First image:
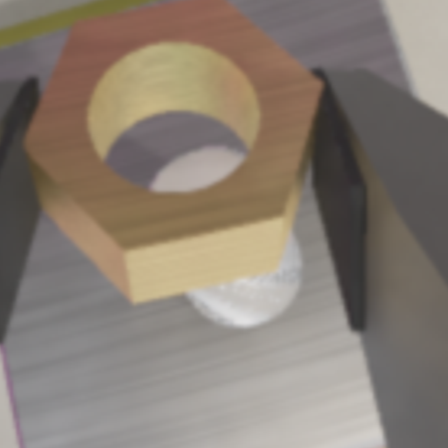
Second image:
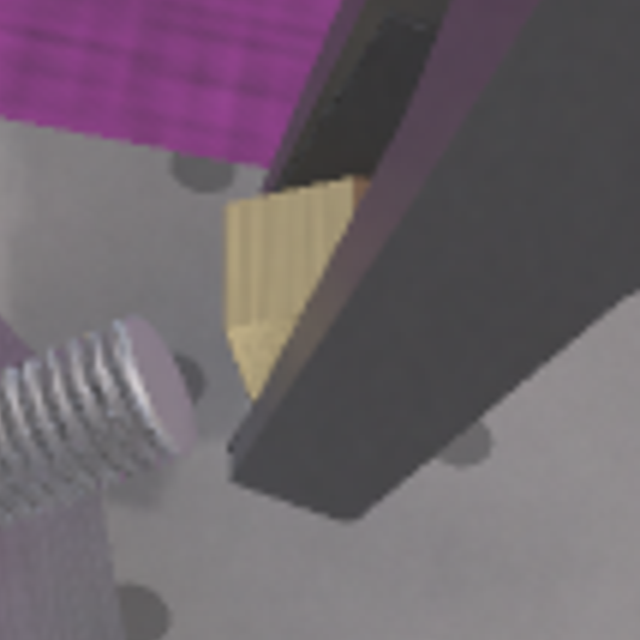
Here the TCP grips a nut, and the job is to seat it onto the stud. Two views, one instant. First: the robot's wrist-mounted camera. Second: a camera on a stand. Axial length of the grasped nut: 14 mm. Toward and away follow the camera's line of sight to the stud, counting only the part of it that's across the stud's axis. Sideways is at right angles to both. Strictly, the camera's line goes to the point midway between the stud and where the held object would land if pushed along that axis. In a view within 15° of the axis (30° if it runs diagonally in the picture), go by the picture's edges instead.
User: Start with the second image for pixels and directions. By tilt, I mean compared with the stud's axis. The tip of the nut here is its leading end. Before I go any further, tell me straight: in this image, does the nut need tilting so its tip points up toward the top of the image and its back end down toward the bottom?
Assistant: No
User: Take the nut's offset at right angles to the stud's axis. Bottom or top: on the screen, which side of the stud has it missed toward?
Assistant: top
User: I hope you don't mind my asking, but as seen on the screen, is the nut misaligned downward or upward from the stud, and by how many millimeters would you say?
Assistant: Upward, 1 mm
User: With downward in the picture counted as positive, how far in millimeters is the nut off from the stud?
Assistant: -1 mm
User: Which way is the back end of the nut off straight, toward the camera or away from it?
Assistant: Toward the camera, by 4°.
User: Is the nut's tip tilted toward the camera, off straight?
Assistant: No.
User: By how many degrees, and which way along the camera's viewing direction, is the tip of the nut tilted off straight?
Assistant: 4° away from the camera
